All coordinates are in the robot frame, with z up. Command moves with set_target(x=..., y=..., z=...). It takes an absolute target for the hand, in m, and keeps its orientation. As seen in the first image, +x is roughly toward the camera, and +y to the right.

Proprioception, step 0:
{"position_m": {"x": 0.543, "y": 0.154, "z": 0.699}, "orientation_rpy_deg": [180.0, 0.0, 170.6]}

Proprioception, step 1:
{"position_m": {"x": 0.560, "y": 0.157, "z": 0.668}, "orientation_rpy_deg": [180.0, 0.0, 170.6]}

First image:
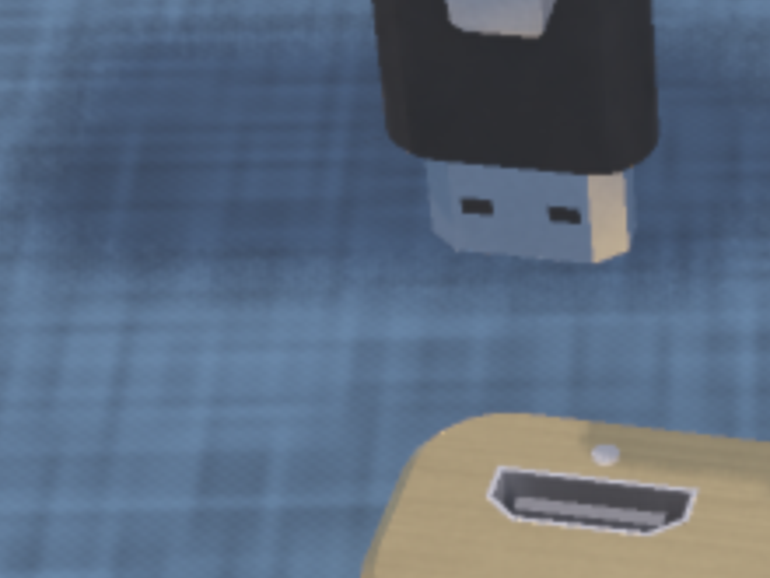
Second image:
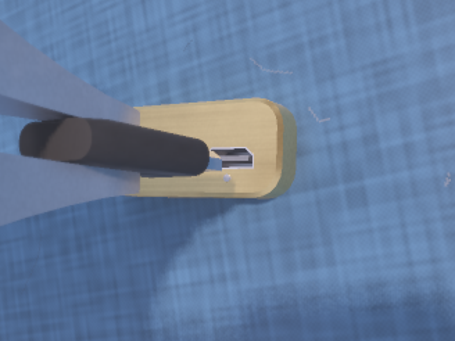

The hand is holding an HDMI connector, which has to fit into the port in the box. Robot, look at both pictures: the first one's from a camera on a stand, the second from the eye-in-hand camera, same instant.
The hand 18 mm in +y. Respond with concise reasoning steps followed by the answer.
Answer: Now at {"x": 0.560, "y": 0.157, "z": 0.668}
Move by {"x": 0.000, "y": 0.018, "z": 0.000}
x: 0.560 + 0.000 = 0.560
y: 0.157 + 0.018 = 0.175
z: 0.668 + 0.000 = 0.668
Answer: set_target(x=0.560, y=0.175, z=0.668)
